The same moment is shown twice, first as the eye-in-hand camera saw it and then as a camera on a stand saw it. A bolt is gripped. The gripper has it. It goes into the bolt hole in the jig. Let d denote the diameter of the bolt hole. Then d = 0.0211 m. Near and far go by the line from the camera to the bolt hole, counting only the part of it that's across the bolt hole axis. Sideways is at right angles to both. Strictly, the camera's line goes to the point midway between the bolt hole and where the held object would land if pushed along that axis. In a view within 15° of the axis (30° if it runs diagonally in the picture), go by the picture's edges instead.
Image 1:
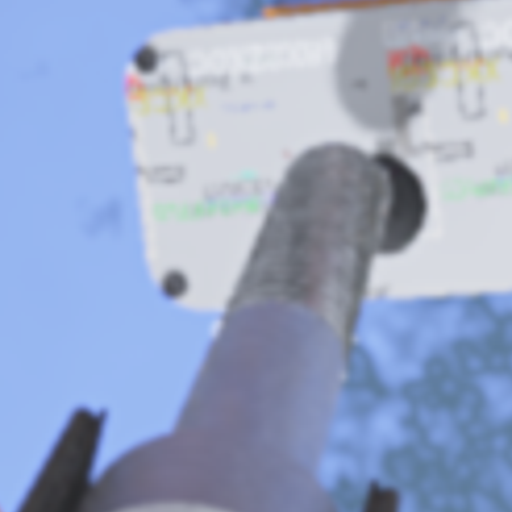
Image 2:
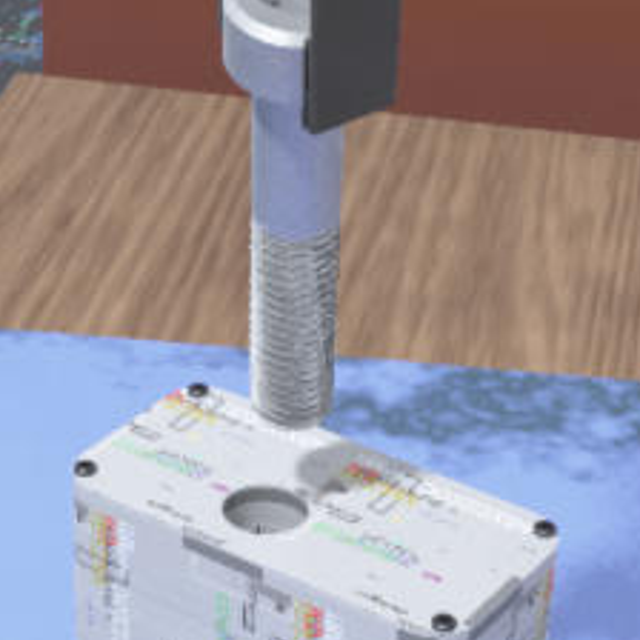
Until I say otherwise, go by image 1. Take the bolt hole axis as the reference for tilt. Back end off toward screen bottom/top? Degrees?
Toward screen bottom, 16.9°
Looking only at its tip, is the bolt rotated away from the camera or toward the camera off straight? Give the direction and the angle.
Away from the camera, 3.2°
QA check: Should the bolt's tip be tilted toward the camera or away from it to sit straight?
The tip should be tilted 3.2° toward the camera.
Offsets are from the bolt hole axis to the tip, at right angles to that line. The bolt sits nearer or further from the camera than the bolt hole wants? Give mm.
Nearer, 4 mm.
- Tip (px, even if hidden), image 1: [336, 190]
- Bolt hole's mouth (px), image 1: [376, 204]
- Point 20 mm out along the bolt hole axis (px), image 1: [344, 221]
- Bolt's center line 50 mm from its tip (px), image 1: [291, 318]
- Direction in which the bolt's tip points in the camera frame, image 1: [0.00, -0.33, 0.94]
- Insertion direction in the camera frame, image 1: [0.19, -0.10, 0.98]
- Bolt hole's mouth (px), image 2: [265, 508]
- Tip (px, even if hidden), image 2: [291, 401]
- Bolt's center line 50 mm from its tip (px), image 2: [295, 252]
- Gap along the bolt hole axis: 28 mm
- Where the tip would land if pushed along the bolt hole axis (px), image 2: [287, 498]
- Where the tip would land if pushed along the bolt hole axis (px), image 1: [381, 169]
